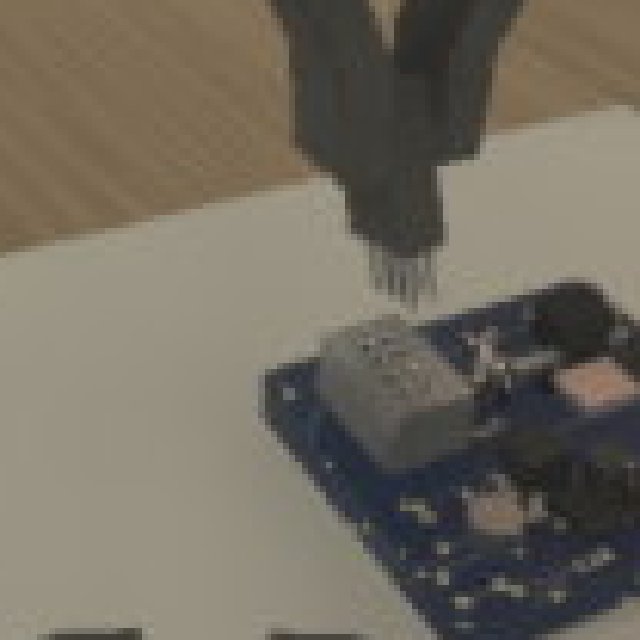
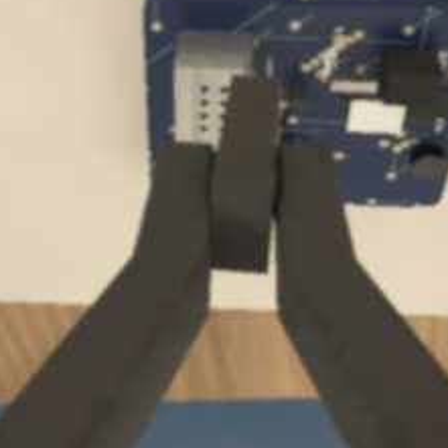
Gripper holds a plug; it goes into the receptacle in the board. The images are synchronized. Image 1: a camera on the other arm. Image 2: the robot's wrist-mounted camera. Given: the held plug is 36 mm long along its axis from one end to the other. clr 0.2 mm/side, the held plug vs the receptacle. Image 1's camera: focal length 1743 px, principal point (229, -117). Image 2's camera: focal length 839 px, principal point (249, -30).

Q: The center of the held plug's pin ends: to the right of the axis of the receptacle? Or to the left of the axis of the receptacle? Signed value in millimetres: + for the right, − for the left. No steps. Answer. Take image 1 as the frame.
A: 0
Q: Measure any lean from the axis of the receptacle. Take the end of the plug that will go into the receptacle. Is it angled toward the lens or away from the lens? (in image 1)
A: Toward the lens
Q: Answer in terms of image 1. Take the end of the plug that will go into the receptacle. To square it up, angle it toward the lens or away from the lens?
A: Away from the lens
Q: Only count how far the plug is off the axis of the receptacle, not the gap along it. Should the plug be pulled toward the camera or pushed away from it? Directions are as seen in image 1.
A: pulled
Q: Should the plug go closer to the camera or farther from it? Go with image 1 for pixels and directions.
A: Closer
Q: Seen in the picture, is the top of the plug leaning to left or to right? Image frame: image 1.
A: left
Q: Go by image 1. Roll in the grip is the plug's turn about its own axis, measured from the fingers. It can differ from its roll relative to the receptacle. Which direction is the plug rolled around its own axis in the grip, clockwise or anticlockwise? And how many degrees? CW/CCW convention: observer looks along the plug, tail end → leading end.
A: Clockwise, 1 degree
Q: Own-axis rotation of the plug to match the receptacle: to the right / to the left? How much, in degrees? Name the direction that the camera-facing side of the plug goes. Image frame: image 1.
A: Left, 2 degrees
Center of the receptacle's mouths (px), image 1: (396, 363)
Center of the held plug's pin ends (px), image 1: (405, 293)
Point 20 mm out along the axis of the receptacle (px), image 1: (406, 247)
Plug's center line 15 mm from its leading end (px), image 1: (392, 202)
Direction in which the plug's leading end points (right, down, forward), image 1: [0.15, 0.97, 0.20]
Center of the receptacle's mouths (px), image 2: (213, 110)
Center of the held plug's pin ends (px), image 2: (259, 86)
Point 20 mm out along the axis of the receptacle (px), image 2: (208, 201)
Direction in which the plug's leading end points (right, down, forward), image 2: [0.08, -0.39, 0.92]
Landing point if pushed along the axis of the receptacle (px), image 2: (259, 72)
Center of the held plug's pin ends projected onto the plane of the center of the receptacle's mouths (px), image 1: (403, 312)
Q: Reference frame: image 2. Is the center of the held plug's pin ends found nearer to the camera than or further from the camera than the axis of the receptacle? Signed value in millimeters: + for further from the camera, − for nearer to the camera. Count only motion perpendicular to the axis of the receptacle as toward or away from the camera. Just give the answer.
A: -10
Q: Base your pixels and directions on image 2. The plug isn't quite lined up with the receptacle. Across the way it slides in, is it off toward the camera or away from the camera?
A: toward
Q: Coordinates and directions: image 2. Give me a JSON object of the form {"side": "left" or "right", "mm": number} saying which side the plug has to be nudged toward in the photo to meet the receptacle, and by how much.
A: {"side": "left", "mm": 8}
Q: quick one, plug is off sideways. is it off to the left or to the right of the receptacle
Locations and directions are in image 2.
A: to the right
